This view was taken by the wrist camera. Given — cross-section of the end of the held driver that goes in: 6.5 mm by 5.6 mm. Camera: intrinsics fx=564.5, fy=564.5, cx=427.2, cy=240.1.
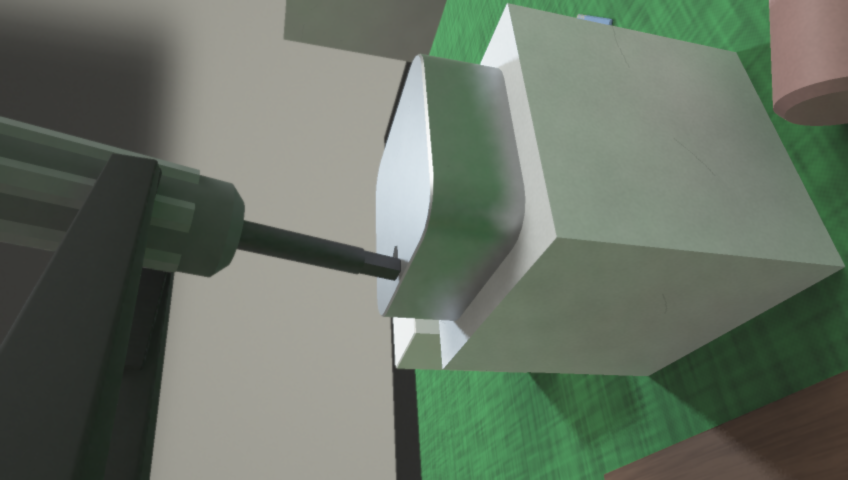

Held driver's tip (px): [396, 269]
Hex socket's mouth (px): [395, 258]
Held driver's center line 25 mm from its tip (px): [298, 247]
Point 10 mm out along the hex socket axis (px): [356, 254]
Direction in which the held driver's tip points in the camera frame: [0.85, 0.22, 0.48]

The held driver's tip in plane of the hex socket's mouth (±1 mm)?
Yes
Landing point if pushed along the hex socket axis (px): [399, 269]

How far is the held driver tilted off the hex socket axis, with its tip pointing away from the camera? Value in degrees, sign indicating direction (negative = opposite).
+15

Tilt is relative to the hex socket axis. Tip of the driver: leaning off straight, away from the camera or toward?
Away

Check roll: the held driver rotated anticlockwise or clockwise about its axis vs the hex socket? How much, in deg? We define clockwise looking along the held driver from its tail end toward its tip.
4° clockwise

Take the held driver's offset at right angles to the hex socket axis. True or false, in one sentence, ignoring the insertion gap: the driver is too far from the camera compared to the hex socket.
False, it is not too far from the camera.

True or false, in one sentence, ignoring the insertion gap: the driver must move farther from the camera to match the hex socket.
True, it must move farther from the camera.

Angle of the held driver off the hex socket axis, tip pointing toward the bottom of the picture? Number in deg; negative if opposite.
+7

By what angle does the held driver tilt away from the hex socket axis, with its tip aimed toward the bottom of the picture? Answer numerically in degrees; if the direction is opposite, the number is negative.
+7
